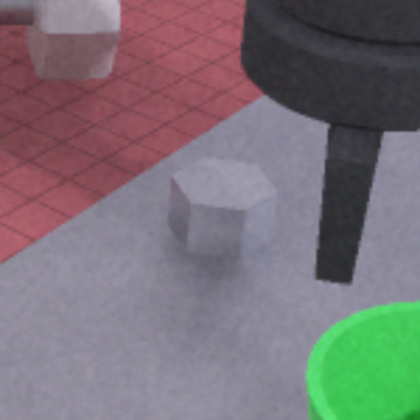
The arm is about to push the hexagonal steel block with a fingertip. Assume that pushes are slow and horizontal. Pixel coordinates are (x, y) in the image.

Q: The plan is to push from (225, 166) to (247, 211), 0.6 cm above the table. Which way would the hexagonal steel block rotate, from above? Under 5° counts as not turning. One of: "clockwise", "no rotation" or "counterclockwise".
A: clockwise
